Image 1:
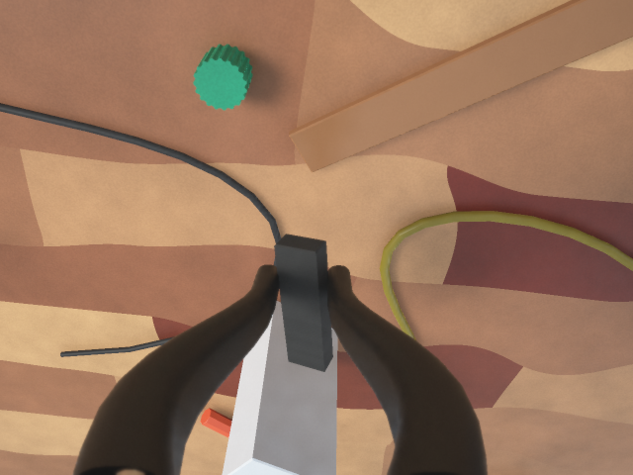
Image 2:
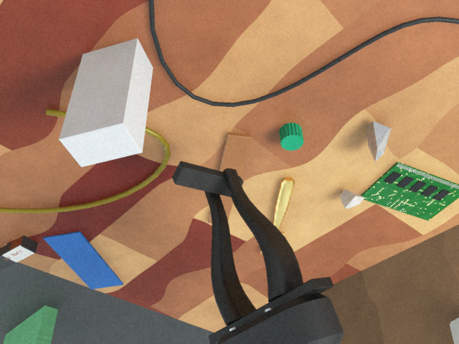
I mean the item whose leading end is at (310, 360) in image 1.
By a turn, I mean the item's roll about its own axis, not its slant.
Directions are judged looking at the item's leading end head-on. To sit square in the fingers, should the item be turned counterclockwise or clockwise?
clockwise

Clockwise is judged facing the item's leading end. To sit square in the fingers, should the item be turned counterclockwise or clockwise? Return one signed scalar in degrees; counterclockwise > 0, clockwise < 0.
-23

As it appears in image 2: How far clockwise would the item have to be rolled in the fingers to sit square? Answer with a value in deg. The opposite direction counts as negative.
23
